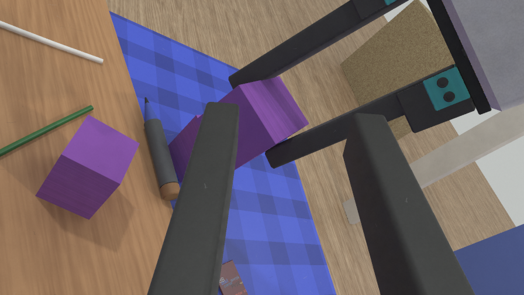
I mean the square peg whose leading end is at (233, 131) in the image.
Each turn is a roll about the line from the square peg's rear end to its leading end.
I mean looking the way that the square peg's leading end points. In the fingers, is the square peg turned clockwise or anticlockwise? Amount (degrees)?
Clockwise, 7 degrees
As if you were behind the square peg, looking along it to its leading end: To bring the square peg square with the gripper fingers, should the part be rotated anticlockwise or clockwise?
Anticlockwise
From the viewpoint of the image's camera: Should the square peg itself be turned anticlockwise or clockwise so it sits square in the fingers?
Clockwise
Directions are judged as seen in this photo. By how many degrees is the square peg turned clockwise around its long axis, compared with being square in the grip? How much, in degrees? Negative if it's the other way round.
-7
